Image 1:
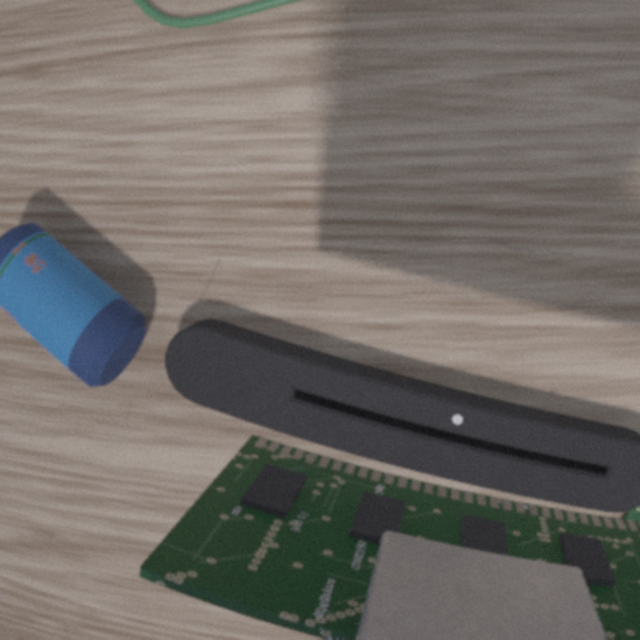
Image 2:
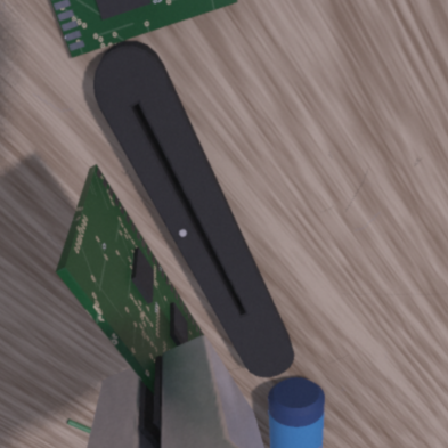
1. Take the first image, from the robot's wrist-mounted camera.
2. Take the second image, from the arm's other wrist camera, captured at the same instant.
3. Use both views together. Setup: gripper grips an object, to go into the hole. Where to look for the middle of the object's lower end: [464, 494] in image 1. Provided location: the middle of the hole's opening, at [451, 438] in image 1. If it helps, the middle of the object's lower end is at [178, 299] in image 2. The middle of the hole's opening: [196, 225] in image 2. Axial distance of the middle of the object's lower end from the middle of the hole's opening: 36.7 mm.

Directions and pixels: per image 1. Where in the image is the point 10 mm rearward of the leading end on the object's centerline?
[464, 525]
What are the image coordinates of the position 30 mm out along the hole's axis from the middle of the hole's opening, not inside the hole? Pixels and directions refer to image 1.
[447, 504]
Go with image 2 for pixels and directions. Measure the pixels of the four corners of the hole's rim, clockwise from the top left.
[132, 111], [140, 107], [245, 312], [239, 314]
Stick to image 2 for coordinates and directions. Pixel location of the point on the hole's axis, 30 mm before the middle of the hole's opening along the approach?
[201, 279]
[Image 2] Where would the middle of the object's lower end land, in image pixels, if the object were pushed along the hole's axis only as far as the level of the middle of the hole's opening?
[176, 229]
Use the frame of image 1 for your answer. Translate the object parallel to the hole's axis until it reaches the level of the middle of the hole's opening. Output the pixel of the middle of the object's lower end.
[466, 415]
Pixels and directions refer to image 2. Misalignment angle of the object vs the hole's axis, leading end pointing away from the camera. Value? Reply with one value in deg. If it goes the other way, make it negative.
0
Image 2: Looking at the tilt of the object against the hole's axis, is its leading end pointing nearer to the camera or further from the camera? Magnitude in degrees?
0°
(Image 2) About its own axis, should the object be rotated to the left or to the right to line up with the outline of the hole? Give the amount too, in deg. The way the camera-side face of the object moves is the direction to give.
1° right
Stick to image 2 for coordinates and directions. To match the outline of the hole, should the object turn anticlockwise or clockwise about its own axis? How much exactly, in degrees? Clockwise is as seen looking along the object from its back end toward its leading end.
1° clockwise
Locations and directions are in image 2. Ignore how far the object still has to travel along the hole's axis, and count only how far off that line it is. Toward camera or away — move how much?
1.0 mm toward the camera.
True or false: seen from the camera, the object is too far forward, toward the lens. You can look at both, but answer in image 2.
False
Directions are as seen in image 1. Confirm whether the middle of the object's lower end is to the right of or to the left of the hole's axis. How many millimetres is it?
2.7 mm right
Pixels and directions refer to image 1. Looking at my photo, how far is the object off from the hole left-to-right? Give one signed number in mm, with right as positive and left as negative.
+2.7 mm
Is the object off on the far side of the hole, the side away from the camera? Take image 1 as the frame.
No
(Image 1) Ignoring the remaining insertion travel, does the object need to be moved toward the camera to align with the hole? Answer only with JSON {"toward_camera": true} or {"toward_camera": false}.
{"toward_camera": false}
